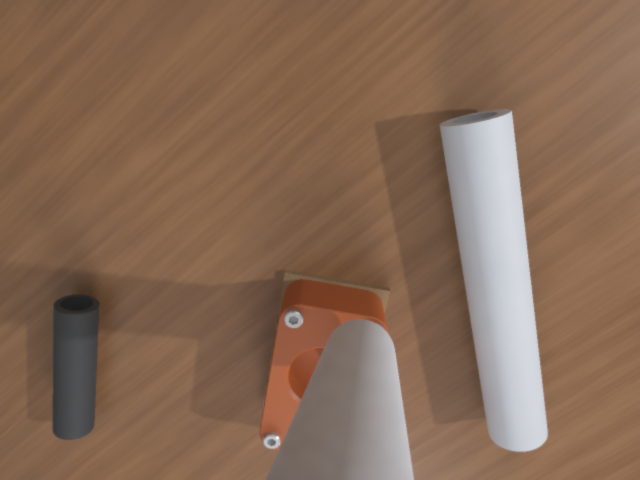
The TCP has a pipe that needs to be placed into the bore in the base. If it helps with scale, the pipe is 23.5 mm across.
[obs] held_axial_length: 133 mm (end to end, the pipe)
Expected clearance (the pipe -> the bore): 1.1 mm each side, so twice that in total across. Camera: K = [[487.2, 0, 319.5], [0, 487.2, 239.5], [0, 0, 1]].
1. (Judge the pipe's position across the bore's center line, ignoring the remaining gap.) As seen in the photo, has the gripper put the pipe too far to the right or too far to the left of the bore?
It has put it too far to the right.
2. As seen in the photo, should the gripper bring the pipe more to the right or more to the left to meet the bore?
It should bring it more to the left.
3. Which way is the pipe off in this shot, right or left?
It's off to the right.
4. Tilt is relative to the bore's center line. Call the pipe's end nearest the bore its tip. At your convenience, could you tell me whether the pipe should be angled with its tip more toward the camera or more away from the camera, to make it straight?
Toward
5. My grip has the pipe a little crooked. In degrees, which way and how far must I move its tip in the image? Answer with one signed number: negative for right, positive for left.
5°
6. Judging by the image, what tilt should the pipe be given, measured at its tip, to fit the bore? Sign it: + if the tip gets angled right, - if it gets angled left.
-5°
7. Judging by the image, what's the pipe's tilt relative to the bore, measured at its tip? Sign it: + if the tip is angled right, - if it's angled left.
5°
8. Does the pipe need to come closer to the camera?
No.
